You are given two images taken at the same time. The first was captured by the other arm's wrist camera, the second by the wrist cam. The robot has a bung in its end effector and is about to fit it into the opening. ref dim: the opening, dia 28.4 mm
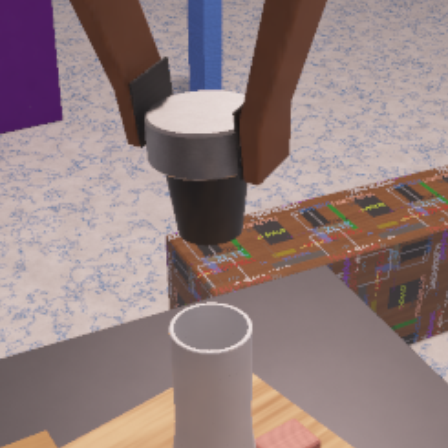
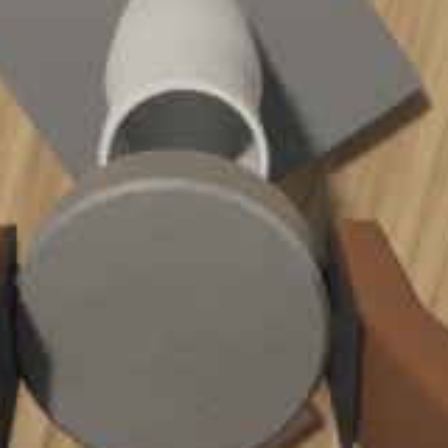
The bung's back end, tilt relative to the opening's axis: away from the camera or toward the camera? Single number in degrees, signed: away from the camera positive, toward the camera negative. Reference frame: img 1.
1
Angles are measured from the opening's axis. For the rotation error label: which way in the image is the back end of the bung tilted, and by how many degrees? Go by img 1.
Left, 2°
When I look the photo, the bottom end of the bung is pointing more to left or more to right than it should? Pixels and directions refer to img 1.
right
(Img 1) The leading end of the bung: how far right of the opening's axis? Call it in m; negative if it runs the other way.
0.0007
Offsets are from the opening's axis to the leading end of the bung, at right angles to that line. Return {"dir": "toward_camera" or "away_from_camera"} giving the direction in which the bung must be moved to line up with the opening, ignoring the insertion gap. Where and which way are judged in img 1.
{"dir": "toward_camera"}
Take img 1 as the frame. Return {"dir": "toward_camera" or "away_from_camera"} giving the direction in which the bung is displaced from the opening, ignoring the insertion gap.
{"dir": "away_from_camera"}
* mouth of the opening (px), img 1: (210, 326)
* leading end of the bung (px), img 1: (210, 228)
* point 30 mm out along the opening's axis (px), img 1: (209, 260)
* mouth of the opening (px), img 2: (183, 163)
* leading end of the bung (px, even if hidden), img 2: (183, 226)
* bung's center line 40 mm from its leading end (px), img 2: (170, 321)
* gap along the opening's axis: 0.0425 m
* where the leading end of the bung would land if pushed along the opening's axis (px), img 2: (183, 157)
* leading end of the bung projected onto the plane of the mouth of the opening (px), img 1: (212, 325)
